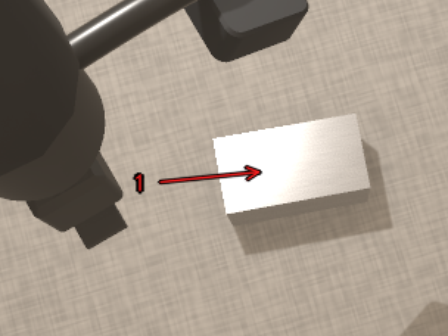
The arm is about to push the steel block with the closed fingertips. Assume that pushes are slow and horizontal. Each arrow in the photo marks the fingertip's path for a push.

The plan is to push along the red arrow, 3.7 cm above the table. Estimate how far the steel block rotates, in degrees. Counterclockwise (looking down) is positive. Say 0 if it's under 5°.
0

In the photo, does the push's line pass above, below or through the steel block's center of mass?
Through it

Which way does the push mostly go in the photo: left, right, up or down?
right
